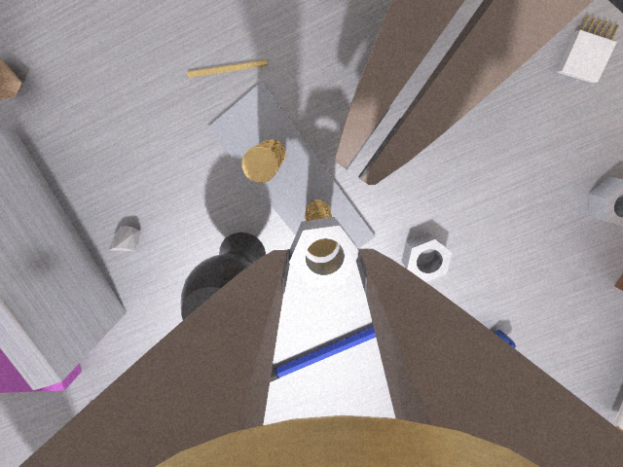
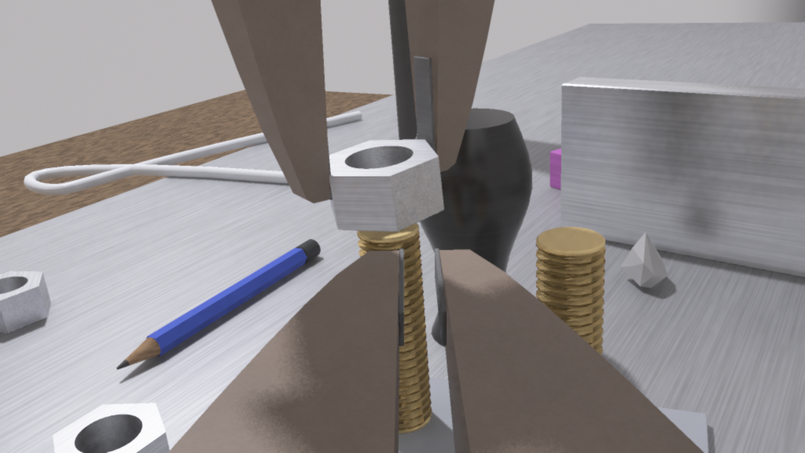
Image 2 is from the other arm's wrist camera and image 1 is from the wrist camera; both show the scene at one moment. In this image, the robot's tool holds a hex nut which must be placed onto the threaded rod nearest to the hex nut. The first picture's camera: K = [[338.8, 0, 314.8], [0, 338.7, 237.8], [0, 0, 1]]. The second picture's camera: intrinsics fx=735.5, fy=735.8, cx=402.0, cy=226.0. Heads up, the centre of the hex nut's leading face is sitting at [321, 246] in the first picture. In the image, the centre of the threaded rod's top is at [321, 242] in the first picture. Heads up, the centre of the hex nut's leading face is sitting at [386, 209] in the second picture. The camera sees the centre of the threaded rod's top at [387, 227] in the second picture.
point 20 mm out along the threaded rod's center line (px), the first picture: [322, 259]
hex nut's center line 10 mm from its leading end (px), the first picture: [323, 254]
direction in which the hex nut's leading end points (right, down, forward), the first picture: [-0.09, -0.32, 0.94]
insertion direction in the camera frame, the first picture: [-0.02, -0.33, 0.94]
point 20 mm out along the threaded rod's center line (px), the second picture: [381, 148]
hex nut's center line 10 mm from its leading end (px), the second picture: [381, 171]
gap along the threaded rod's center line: 4.7 mm
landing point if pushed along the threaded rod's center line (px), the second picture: [387, 227]
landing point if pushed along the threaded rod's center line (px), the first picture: [321, 242]
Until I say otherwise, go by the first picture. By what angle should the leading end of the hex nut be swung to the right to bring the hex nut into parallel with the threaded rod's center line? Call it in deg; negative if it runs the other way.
4
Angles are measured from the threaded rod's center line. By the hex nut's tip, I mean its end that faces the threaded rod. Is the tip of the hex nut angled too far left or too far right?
Too far left
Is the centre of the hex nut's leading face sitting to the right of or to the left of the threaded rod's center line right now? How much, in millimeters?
0.0 mm
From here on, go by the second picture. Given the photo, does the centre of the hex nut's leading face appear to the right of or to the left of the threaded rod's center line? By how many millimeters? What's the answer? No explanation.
0.0 mm
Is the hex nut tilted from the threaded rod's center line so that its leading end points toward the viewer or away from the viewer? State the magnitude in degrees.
2° away
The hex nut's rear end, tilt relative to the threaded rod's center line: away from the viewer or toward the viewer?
toward
